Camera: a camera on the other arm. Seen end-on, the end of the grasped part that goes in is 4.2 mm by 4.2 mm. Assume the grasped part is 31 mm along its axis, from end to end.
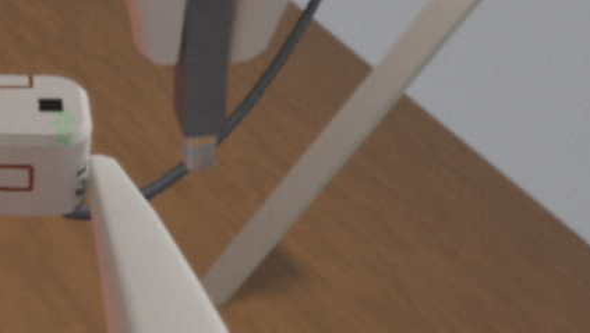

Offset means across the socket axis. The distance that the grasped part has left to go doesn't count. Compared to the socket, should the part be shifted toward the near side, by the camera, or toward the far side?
Toward the far side, 19 mm.
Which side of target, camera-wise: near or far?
Near.
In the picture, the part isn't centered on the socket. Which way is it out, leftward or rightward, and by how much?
Rightward, 24 mm
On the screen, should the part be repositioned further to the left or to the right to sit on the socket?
It should be repositioned further to the left.
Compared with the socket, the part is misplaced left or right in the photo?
Right
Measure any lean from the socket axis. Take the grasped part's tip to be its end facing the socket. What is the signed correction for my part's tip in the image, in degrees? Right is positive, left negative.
-6°
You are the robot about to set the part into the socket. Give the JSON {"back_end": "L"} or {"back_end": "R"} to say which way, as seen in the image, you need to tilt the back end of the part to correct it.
{"back_end": "R"}
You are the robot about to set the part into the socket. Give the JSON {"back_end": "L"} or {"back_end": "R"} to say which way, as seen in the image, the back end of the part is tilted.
{"back_end": "L"}
